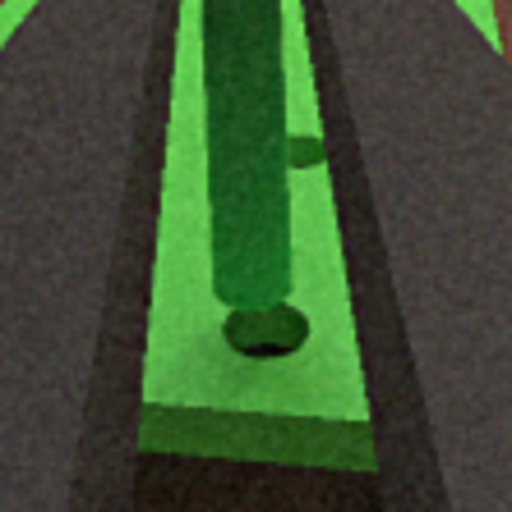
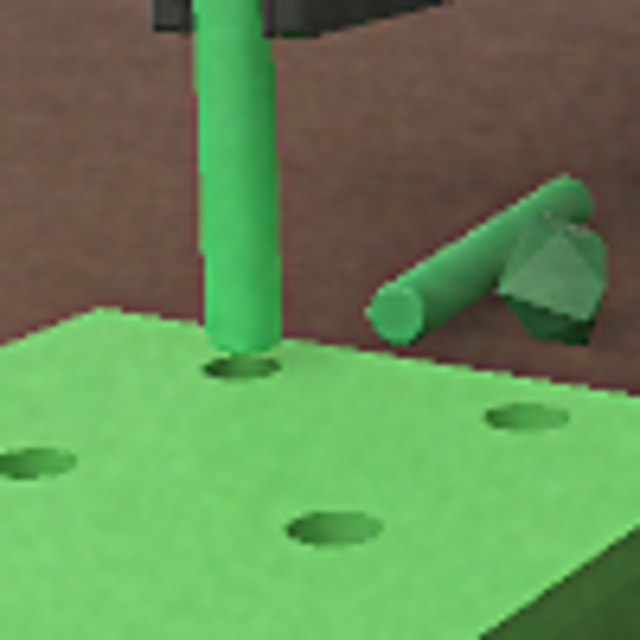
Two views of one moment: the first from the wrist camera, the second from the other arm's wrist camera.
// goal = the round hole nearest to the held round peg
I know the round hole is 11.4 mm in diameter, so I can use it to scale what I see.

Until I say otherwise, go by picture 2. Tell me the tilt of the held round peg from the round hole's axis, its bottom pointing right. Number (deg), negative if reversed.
-0.2

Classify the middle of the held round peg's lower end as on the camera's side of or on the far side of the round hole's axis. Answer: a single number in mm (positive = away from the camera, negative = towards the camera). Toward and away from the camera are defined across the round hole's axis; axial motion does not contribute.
-2.2

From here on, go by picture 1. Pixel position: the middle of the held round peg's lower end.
(252, 290)

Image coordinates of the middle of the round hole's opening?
(266, 328)

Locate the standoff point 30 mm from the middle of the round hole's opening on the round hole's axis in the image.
(258, 101)

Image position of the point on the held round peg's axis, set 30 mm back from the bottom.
(243, 65)

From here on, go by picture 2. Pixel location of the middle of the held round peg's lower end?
(244, 344)

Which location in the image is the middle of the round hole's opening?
(241, 367)

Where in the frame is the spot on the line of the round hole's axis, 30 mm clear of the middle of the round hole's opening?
(233, 158)

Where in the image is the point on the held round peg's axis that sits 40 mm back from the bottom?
(234, 60)

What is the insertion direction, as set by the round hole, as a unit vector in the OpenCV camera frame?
[0.04, 0.98, 0.21]

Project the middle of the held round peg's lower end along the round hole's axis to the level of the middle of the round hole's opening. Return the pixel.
(246, 372)

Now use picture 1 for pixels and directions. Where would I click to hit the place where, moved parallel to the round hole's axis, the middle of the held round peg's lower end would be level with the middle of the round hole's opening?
(254, 320)
